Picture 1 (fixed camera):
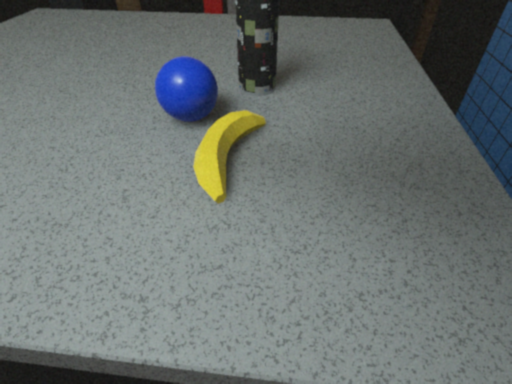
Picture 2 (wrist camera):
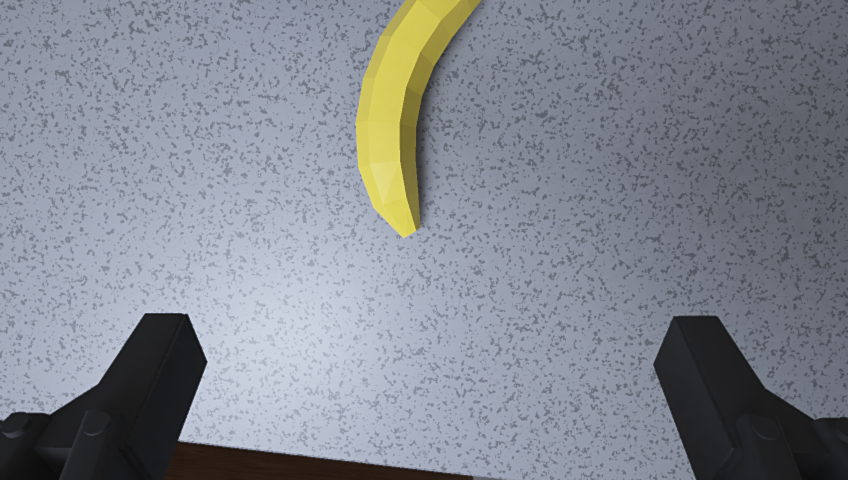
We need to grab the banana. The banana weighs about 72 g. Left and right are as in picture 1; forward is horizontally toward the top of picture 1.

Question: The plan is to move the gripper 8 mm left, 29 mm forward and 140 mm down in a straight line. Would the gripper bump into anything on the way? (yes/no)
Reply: no
